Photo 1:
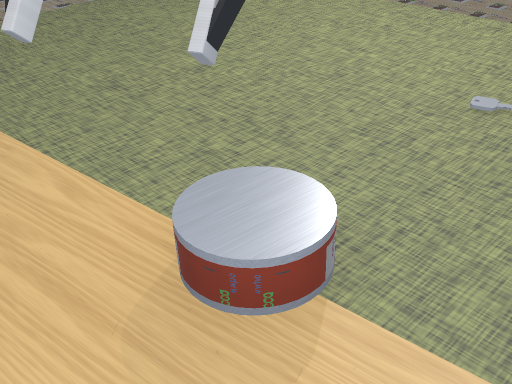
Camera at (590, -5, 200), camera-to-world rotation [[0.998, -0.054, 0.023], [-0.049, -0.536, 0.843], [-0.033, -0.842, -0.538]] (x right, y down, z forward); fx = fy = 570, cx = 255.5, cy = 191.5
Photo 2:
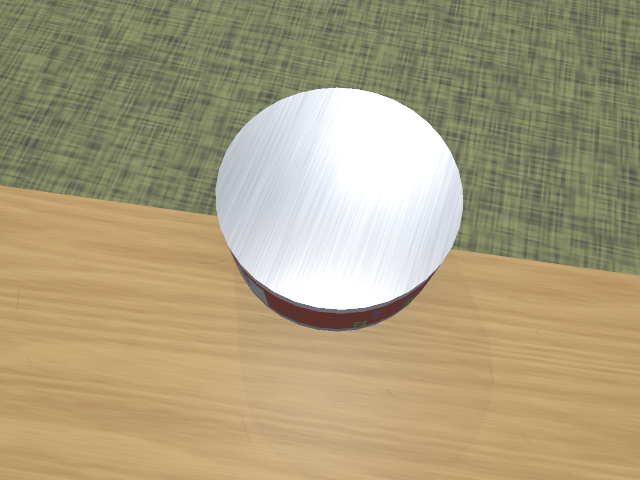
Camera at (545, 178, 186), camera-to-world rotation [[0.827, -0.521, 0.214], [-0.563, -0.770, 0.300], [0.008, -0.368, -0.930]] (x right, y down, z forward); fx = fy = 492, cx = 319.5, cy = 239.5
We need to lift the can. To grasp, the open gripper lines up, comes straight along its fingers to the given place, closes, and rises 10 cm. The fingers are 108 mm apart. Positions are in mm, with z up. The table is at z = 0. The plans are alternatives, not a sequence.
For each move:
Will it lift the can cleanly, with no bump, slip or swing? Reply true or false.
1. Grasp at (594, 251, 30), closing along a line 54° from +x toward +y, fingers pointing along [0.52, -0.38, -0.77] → true
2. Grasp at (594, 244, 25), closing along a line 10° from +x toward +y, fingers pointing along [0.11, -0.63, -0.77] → true
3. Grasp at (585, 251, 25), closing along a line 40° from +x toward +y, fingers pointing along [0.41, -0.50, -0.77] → true
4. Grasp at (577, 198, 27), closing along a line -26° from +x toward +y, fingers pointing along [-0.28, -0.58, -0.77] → false
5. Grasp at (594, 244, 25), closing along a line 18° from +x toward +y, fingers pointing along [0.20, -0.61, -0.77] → true
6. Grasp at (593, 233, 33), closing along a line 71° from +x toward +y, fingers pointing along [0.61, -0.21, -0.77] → true
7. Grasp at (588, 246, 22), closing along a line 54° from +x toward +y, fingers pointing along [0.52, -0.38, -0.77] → true
